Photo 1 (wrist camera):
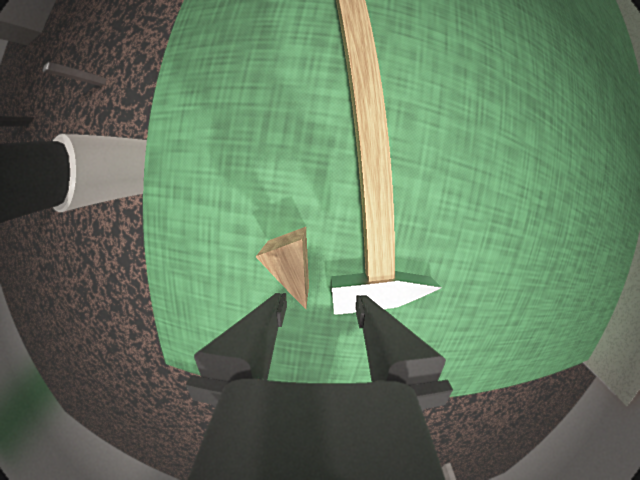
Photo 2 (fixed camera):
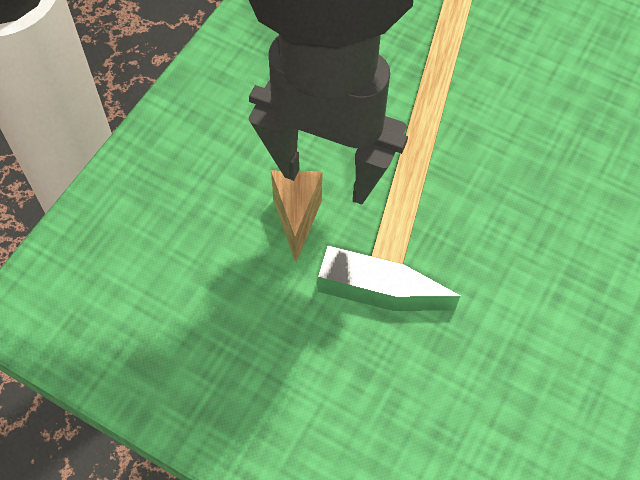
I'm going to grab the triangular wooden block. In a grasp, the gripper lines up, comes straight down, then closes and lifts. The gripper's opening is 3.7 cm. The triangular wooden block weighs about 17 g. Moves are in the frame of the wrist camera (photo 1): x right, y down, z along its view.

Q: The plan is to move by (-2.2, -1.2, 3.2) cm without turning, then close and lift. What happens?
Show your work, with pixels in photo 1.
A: Open fingertips: (260, 270) and (315, 271)
Their height above the table: 3.3 cm
Way in: clear.
The fingers overlap it by 0.4 cm from their tips.
Width at the pads: 2.4 cm
Once gripped, the pads press on it about 20° from head-on.
Weight: about 17 g
Center of mass: (291, 260), 0.2 cm horizontally from the middle of where it's gripped
The pads can hold that.
Answer: It's held firmly, and lifts cleanly.
